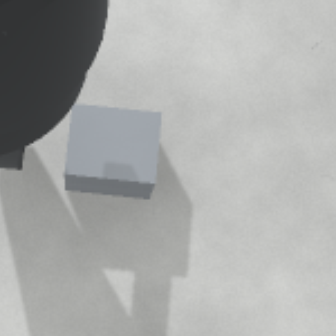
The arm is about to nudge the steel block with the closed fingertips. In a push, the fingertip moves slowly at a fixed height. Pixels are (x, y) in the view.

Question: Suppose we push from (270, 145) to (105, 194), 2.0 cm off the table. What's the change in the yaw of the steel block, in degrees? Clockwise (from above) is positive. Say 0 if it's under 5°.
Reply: 29
